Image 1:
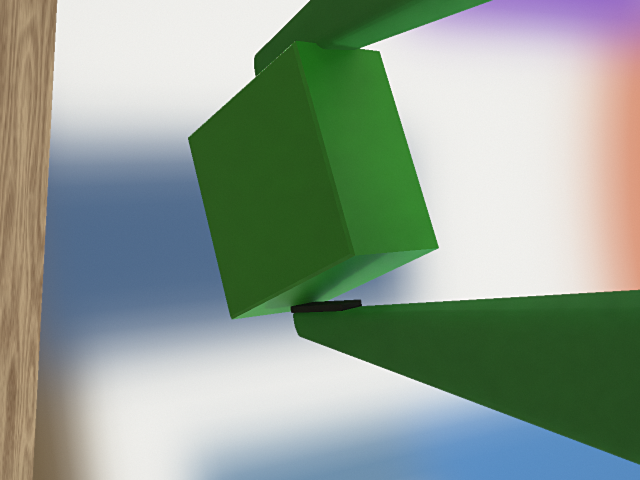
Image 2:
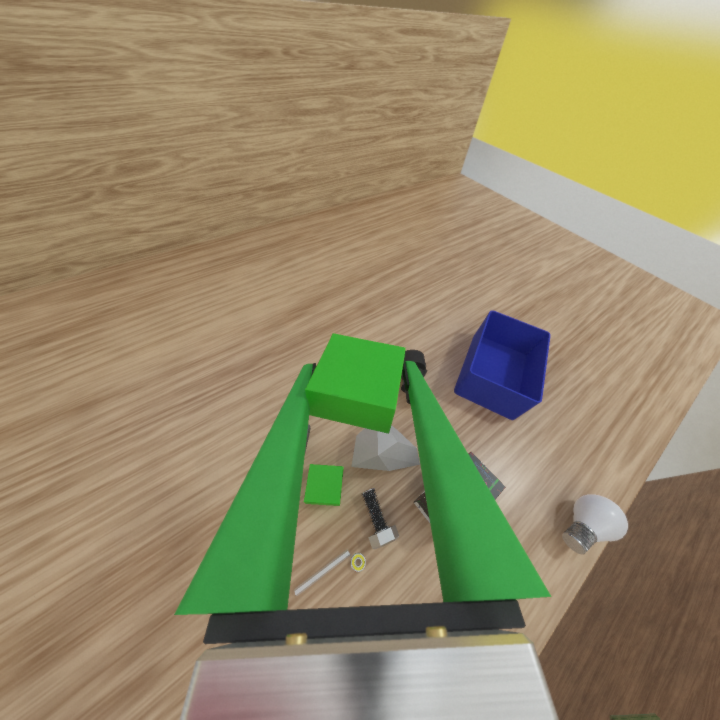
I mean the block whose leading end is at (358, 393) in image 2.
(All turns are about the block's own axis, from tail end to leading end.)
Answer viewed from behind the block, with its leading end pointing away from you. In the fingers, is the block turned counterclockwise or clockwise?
clockwise

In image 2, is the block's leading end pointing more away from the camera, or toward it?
away

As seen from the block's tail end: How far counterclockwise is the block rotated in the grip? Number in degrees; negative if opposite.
-14
